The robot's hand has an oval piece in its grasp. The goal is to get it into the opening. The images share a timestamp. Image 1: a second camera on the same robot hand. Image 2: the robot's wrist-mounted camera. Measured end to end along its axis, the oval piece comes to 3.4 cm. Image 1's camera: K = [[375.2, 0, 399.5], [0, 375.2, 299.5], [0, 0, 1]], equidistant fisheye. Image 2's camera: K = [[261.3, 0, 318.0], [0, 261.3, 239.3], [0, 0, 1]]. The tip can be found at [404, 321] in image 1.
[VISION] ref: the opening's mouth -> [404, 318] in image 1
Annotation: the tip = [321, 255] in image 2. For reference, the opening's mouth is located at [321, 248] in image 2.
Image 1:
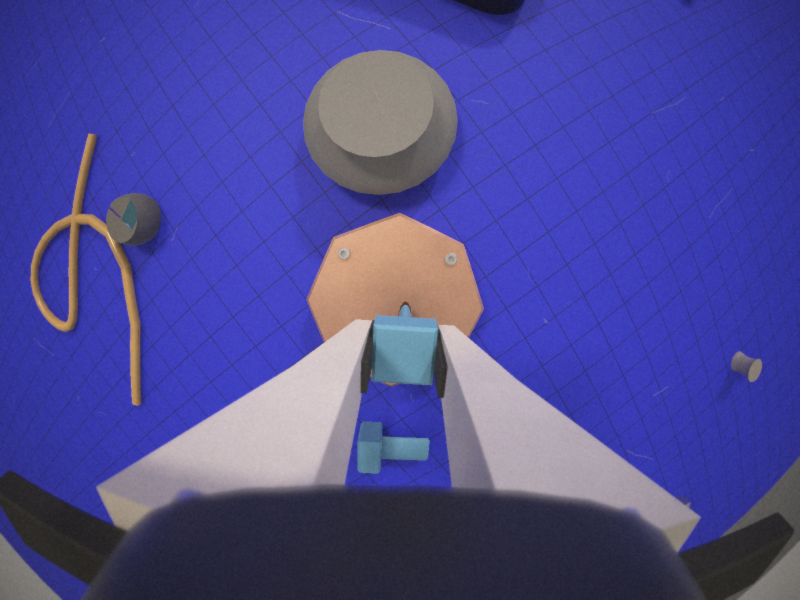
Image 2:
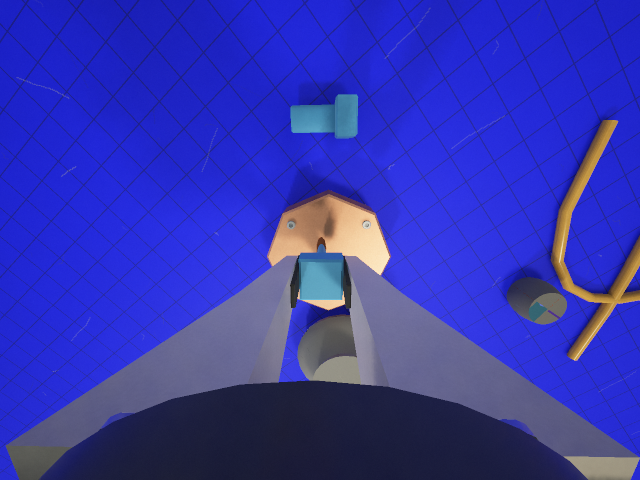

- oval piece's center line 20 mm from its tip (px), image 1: [404, 339]
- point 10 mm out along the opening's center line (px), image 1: [404, 325]
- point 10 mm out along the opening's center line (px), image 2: [321, 254]
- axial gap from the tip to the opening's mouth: 8 mm
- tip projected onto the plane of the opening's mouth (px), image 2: [321, 250]
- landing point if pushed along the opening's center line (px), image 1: [404, 316]

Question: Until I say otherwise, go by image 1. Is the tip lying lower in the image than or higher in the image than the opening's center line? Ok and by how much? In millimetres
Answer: 1 mm higher

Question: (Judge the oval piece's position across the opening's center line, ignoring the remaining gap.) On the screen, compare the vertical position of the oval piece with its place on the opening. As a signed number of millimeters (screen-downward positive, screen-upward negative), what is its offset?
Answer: -1 mm

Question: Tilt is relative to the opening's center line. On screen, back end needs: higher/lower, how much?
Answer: Higher, 3°

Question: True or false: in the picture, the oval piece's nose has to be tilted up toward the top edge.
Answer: False
